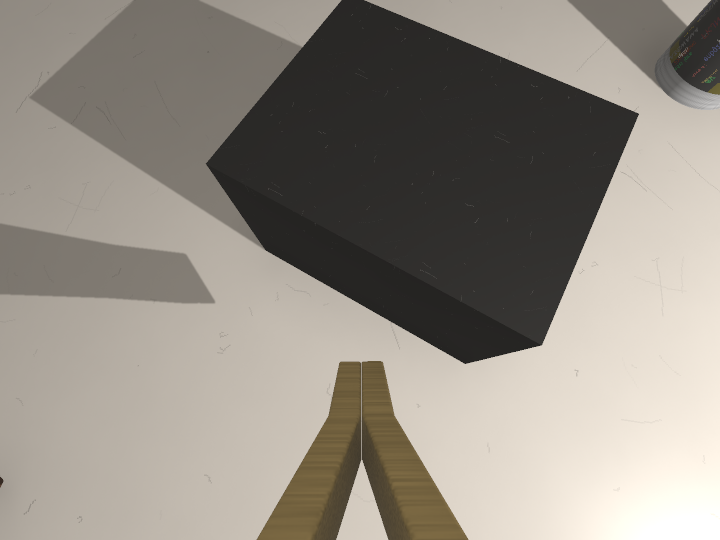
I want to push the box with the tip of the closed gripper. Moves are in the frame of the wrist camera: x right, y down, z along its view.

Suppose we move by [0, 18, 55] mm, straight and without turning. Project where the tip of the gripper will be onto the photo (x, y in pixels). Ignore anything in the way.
[361, 384]

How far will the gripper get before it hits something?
All the way

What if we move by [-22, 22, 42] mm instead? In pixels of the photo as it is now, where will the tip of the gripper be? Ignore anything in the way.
[320, 399]

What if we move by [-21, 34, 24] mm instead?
[316, 439]

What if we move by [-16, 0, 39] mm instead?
[330, 359]

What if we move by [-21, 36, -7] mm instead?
[307, 479]

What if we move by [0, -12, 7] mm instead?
[361, 350]

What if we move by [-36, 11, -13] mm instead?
[265, 423]

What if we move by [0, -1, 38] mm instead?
[361, 358]
